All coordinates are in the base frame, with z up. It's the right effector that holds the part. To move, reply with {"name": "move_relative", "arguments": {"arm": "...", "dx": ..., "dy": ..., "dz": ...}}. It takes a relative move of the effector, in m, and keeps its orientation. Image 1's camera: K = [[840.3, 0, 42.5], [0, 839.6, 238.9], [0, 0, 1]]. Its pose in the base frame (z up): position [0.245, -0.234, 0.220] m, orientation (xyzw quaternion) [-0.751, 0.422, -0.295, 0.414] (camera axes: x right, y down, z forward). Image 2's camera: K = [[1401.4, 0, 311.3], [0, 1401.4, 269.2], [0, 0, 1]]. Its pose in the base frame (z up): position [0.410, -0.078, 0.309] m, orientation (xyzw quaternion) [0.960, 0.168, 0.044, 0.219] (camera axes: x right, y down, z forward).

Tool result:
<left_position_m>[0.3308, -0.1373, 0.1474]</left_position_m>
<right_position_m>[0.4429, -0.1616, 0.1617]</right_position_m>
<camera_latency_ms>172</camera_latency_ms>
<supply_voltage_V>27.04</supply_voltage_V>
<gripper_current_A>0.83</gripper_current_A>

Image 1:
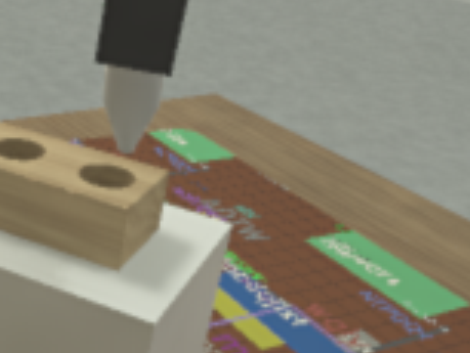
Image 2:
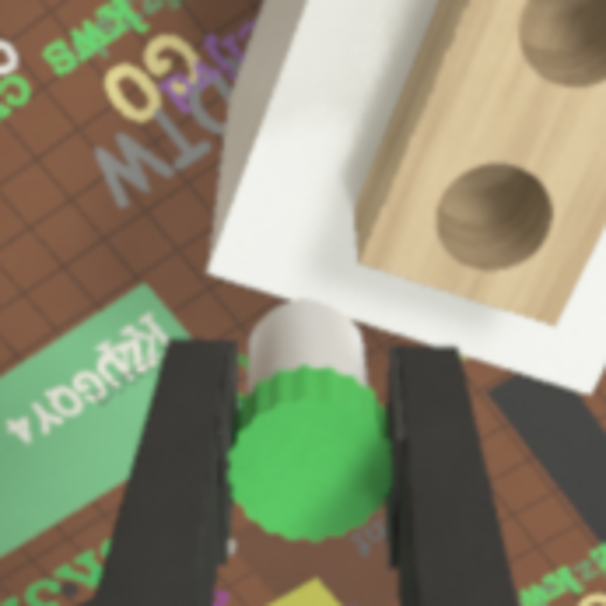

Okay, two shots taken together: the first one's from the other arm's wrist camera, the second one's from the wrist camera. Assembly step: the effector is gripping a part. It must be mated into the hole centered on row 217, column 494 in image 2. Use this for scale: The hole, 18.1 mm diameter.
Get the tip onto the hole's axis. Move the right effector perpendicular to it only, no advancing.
{"name": "move_relative", "arguments": {"arm": "right", "dx": 0.0260, "dy": 0.0143, "dz": 0.0000}}
